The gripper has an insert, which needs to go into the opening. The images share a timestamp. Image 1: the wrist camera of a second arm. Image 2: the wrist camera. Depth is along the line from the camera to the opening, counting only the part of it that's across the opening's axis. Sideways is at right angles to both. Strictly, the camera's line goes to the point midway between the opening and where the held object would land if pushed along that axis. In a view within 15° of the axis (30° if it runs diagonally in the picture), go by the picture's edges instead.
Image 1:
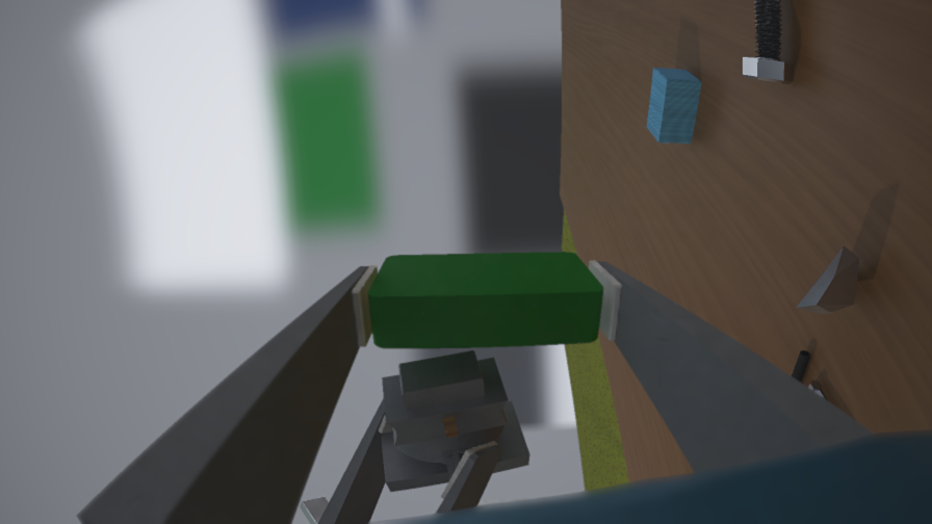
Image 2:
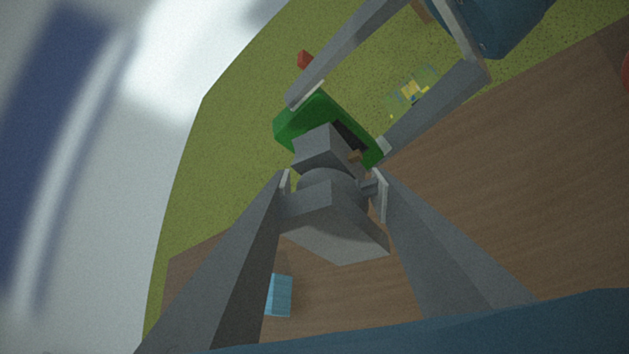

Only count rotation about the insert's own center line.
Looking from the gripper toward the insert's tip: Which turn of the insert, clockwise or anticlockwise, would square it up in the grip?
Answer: Clockwise
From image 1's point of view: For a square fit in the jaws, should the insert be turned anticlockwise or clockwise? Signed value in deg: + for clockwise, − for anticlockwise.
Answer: -31
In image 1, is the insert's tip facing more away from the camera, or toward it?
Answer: Toward
